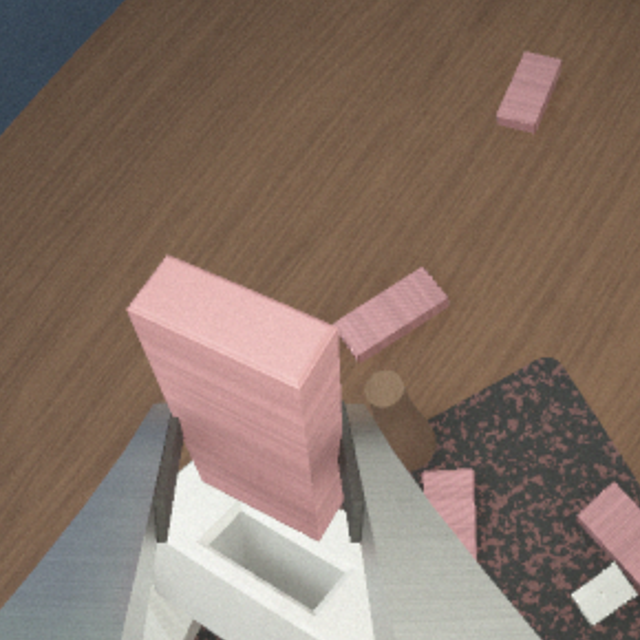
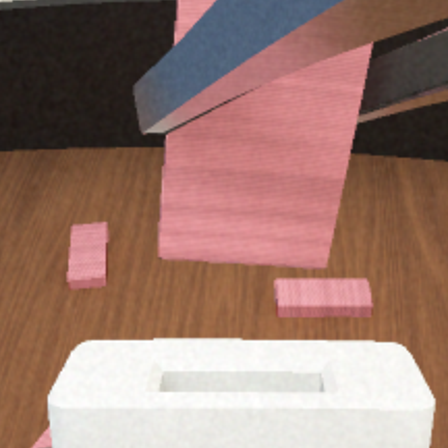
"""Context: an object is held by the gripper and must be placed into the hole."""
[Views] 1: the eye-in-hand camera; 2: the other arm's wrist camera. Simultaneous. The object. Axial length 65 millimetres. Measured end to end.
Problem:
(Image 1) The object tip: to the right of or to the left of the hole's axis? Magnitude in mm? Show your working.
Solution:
Tip at [272, 491], hole at [275, 554]
Gap along the axis ≈ 22.2 mm
Pushed straight in, it lands at [274, 554]
Its miss has a component of 1.8 px left
Scale that way ≈ 4.56 px/mm
Offset = 1.8 / 4.56 = 0.4 mm
Answer: left, 0.4 mm
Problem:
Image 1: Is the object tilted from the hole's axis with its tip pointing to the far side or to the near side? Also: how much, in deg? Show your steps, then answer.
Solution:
If it were straight, the object would be seen about 38° from end-on
It's seen about 22° from end-on
Its back end leans 38 - 22 = 16° to the near side, so its tip points to the far side
Answer: far side, 16°
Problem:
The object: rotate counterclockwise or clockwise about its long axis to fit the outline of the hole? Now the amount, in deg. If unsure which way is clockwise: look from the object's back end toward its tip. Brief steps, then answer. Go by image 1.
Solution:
Across its tip, its midline runs from [219, 464] to [328, 519]
Matched to the hole, that would run from [222, 459] to [325, 524]
So it's rolled about 6° counterclockwise
Answer: clockwise, 6°
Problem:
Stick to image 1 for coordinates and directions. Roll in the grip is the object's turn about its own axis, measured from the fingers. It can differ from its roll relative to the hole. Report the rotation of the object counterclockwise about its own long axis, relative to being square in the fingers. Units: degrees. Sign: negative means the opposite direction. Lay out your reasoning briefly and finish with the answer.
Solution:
Across its tip, its midline runs from [219, 464] to [328, 519]
Square in the fingers, that would run from [210, 493] to [336, 489]
So it's rolled about 30° clockwise
Answer: -30
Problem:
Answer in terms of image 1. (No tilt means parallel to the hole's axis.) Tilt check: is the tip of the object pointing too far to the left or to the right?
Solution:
right
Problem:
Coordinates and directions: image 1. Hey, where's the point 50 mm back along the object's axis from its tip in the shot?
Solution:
[242, 368]
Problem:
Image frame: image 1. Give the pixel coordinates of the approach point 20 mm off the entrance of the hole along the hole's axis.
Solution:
[274, 498]
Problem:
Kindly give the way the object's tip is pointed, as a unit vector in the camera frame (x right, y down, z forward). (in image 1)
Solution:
[0.10, 0.43, 0.90]
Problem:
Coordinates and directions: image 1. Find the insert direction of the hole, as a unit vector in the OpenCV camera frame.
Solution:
[0.02, 0.68, 0.73]
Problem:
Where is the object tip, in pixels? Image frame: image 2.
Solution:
[240, 250]
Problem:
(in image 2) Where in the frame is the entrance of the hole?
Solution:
[241, 374]
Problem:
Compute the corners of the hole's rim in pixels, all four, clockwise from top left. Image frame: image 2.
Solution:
[162, 361], [321, 362], [327, 389], [156, 387]
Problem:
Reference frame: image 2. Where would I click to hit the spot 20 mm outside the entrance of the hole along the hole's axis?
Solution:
[242, 263]
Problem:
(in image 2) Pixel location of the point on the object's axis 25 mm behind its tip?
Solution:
[260, 109]
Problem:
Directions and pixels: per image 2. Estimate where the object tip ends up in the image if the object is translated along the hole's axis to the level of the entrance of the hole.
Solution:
[239, 374]
